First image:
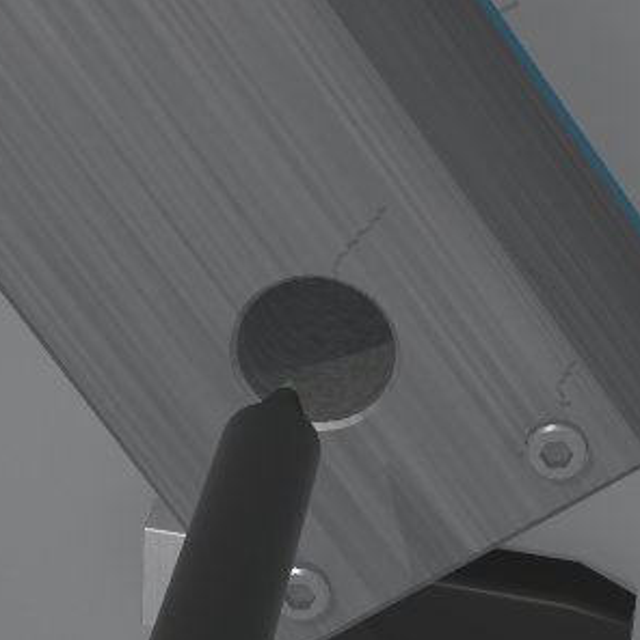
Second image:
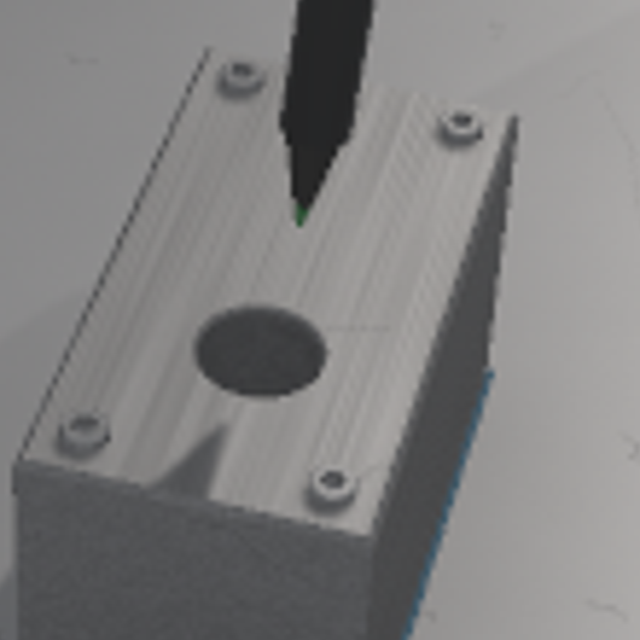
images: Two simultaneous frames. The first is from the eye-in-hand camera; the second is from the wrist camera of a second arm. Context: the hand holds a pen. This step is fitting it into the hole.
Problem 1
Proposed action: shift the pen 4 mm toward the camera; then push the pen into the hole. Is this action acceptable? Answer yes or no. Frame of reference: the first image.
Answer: No. That move goes the wrong way. Tilt the pen's tail end 5.3° away from the camera, pivoting on its leading end. Shift the pen 4 mm away from the camera. Then guide it straight in.
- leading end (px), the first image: (289, 385)
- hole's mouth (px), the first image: (315, 353)
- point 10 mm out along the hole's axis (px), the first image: (298, 411)
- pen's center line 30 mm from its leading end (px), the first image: (236, 560)
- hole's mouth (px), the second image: (260, 350)
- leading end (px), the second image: (299, 225)
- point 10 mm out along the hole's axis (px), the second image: (263, 277)
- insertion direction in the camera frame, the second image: [-0.13, 0.65, 0.75]
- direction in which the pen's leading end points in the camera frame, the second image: [-0.21, 0.68, 0.71]
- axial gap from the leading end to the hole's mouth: 14 mm
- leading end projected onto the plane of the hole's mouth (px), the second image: (293, 332)
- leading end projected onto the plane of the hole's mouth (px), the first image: (314, 302)
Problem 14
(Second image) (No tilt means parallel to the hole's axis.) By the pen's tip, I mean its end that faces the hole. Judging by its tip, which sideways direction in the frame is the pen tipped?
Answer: Left
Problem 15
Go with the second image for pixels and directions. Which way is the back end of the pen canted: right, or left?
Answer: It's canted right.
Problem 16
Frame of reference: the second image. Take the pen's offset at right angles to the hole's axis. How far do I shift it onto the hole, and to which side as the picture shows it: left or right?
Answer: 3 mm to the left
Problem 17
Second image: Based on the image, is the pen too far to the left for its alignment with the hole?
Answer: No
